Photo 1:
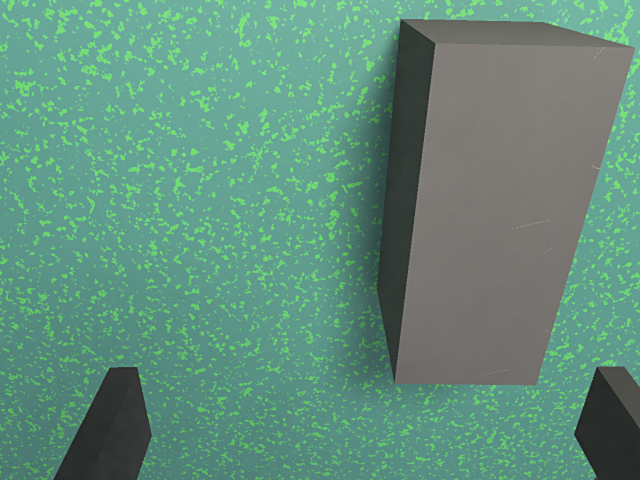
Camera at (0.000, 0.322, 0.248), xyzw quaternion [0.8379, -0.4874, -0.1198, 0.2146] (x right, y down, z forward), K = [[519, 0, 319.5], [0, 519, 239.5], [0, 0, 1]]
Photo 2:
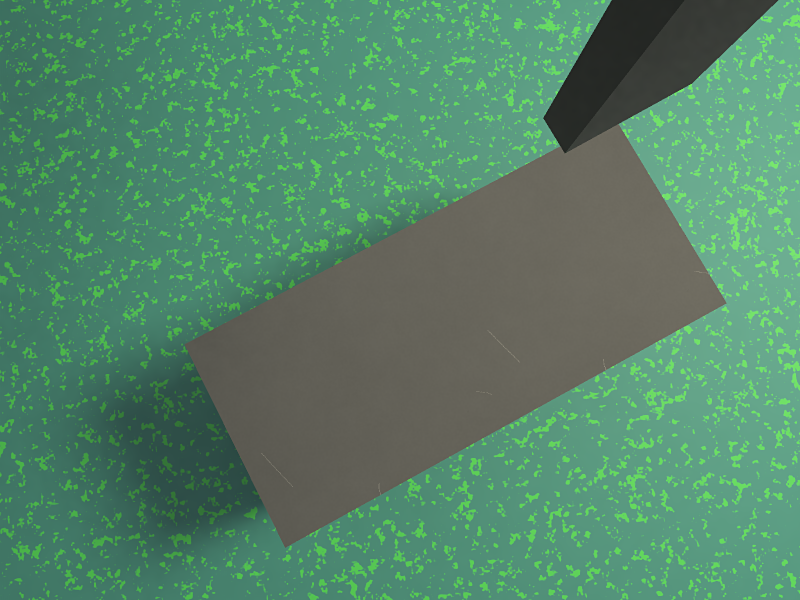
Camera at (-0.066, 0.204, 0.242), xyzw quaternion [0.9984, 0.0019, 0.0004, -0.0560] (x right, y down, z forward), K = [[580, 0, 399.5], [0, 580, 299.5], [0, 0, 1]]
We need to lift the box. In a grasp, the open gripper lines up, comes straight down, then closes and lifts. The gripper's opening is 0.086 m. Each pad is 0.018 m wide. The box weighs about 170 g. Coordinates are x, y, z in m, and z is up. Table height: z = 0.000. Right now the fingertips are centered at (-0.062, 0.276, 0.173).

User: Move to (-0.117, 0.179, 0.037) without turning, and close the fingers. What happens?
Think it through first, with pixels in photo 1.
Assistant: Open fingertips: (362, 338) and (528, 338)
Their height above the table: 0.037 m
Way in: clear.
The fingers overlap it by 0.039 m from their tips.
Width at the pads: 0.062 m
Once gripped, the pads press on it head-on.
Weight: about 170 g
Center of mass: (468, 203), 0.071 m horizontally from the middle of where it's gripped
The pads can hold that.
Answer: It's held firmly, and lifts cleanly.

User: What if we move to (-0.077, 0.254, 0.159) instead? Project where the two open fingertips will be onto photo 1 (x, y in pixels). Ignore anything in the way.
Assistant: (227, 429) and (581, 428)

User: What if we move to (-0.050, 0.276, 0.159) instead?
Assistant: (185, 314) and (590, 314)

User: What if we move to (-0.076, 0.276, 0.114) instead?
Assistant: (184, 286) and (463, 285)

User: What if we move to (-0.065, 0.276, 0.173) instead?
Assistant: (141, 407) and (571, 406)

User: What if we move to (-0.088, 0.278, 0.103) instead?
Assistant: (173, 289) and (429, 289)

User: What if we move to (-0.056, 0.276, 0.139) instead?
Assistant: (193, 283) and (536, 283)
